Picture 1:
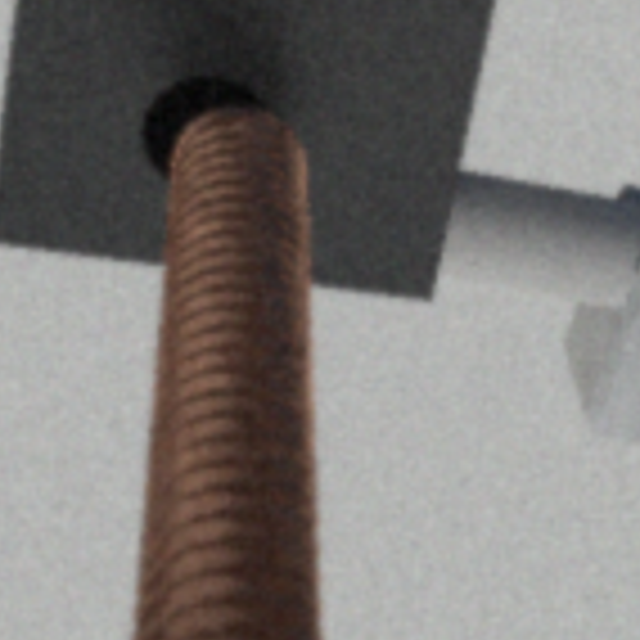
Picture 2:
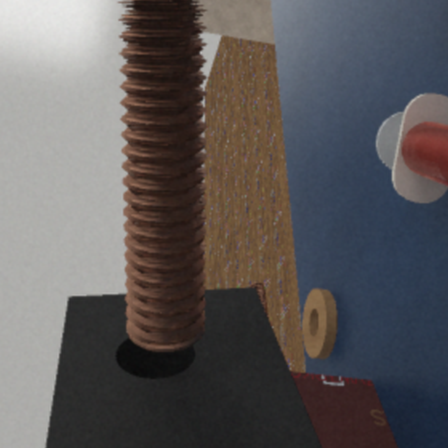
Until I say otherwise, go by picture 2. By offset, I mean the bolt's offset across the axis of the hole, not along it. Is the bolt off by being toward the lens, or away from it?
Toward the lens, 2 mm.

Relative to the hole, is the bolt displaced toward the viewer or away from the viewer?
Toward the viewer

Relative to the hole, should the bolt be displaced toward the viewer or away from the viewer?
Away from the viewer

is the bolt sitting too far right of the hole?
yes

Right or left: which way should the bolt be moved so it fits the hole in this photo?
left

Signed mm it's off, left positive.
-1 mm
